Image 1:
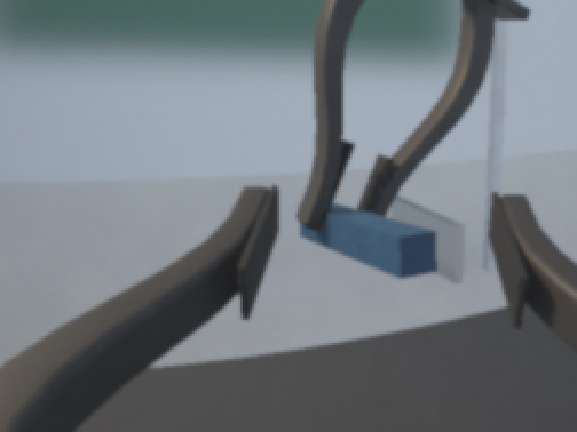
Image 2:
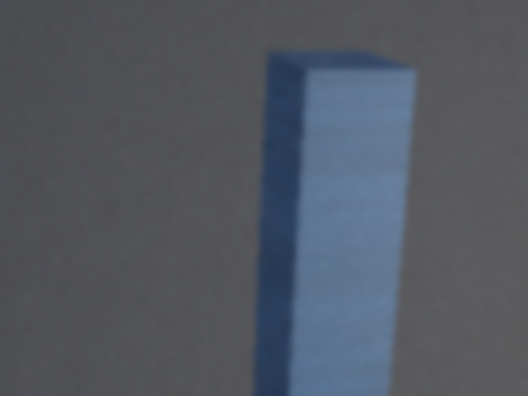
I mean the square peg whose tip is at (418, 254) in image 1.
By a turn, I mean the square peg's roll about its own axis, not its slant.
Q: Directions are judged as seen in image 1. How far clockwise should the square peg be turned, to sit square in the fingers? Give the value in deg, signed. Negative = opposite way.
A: +22.4
